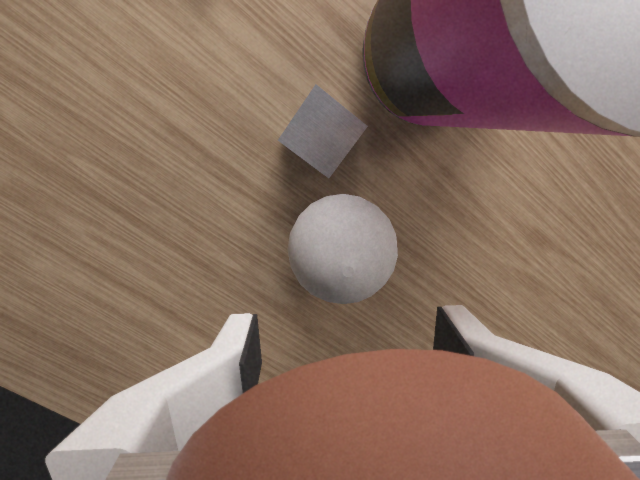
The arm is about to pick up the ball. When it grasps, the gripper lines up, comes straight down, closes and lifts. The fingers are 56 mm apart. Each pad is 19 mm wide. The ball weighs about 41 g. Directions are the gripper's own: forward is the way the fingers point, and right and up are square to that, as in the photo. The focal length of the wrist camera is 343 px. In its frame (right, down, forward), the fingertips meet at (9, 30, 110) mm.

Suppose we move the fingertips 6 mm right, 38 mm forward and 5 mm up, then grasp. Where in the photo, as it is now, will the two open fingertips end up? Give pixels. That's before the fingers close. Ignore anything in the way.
(284, 274) and (417, 268)

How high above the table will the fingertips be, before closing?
44 mm

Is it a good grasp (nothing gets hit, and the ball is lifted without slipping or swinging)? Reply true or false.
false

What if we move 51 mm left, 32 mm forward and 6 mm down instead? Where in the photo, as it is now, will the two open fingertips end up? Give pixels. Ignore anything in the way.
(146, 309) and (283, 304)

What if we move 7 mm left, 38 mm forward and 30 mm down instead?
(260, 345) and (384, 340)

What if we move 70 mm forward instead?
(278, 255) and (387, 251)

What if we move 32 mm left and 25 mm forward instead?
(186, 302) and (331, 296)

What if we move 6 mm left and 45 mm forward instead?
(261, 277) and (387, 272)

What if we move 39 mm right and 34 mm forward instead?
(364, 284) and (498, 279)

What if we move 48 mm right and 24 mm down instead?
(405, 390) and (565, 383)
